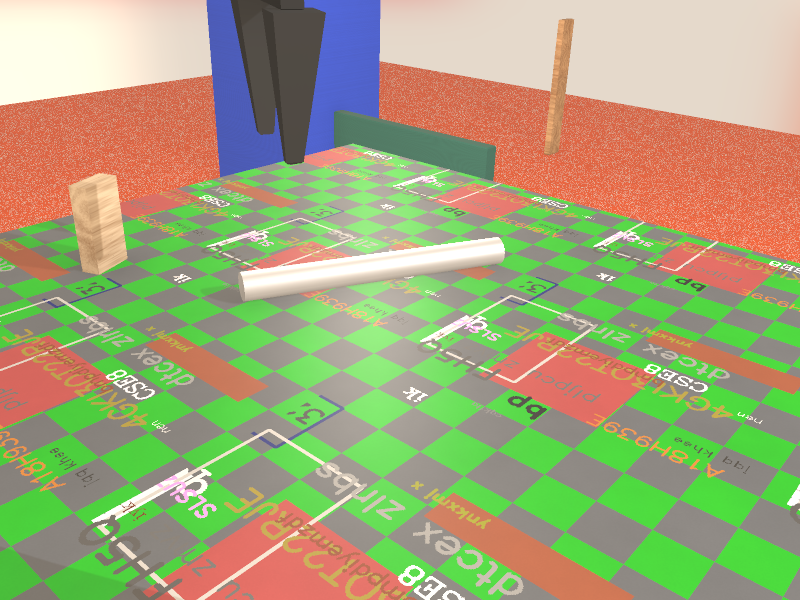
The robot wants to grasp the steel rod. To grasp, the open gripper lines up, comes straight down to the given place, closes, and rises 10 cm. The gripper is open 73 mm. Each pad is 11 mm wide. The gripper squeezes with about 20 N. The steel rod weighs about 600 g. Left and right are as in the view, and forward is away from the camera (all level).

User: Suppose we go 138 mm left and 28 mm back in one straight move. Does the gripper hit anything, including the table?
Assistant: No
